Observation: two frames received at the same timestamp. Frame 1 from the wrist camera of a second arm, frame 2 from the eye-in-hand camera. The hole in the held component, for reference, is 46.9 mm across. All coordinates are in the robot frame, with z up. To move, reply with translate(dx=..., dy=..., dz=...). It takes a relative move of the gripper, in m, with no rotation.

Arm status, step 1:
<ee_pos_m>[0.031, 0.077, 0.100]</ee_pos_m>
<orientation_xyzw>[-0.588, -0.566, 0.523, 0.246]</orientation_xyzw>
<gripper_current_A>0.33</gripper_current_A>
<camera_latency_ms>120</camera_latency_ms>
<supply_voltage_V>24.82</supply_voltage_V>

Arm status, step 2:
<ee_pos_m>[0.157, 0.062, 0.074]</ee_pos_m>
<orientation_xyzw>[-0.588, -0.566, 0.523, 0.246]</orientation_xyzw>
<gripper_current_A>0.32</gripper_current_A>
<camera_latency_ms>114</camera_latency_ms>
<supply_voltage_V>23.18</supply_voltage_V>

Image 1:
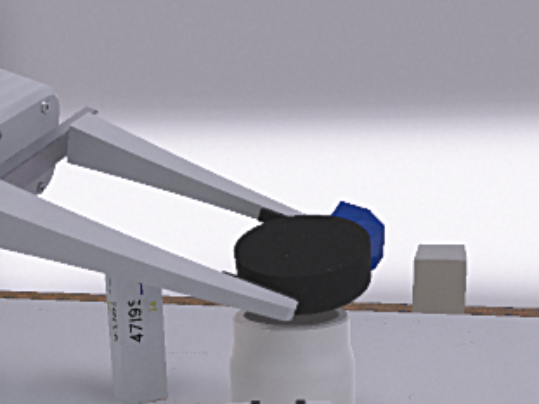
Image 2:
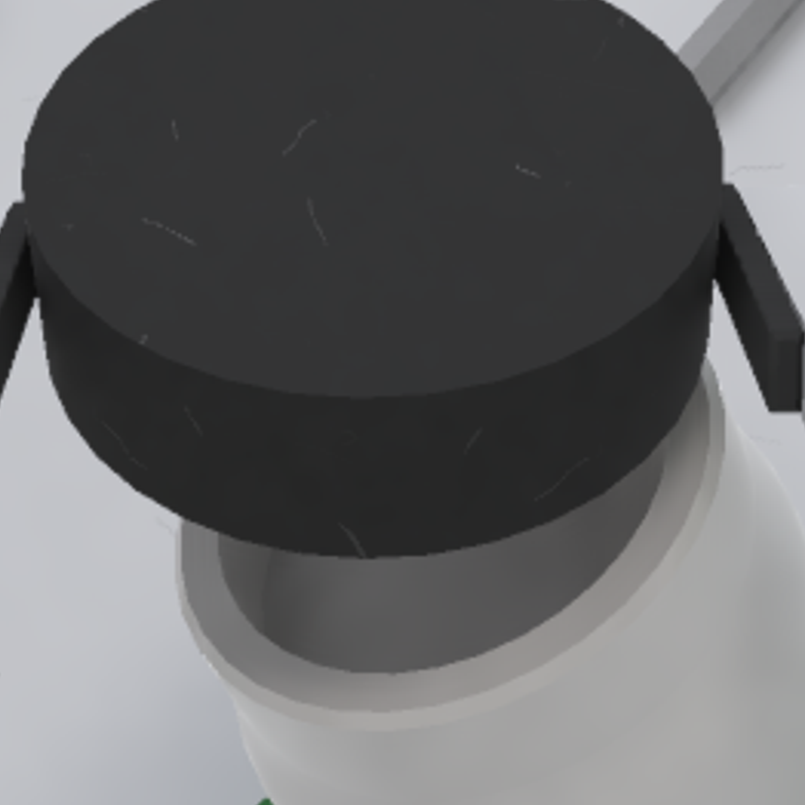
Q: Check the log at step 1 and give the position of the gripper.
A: [0.031, 0.077, 0.100]
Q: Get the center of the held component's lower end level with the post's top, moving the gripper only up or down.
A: translate(dx=0.000, dy=0.000, dz=-0.013)
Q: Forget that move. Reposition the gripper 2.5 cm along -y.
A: translate(dx=0.000, dy=-0.025, dz=0.000)
